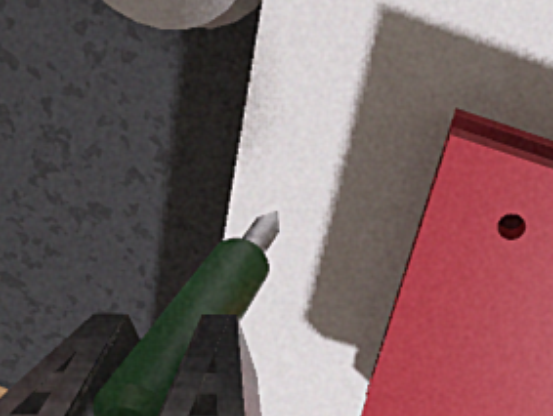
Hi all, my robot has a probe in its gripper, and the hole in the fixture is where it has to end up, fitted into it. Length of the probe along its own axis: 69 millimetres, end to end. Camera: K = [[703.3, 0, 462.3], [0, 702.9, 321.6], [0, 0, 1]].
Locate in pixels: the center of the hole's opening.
(511, 226)
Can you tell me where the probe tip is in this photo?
(276, 212)
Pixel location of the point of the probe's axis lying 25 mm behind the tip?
(239, 266)
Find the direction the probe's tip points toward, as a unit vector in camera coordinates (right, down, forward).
[0.04, -0.51, 0.86]
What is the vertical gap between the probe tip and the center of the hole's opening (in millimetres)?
0
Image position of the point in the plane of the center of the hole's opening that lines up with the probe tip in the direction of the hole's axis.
(276, 212)
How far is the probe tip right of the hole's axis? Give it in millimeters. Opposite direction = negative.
-47
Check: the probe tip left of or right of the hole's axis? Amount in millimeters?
47 mm left
